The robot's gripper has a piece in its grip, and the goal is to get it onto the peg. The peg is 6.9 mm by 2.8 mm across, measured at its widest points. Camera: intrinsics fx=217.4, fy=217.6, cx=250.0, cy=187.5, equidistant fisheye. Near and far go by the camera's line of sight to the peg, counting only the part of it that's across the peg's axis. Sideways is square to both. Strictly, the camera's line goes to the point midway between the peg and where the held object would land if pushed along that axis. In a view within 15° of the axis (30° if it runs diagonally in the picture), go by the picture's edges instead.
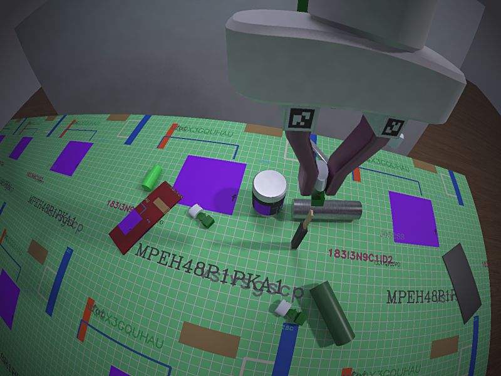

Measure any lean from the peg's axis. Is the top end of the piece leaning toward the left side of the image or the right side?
Left side
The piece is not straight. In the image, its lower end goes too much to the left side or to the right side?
right
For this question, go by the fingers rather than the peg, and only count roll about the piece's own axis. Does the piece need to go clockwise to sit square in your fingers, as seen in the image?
No
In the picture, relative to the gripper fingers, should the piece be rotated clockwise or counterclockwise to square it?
It should be rotated counterclockwise.
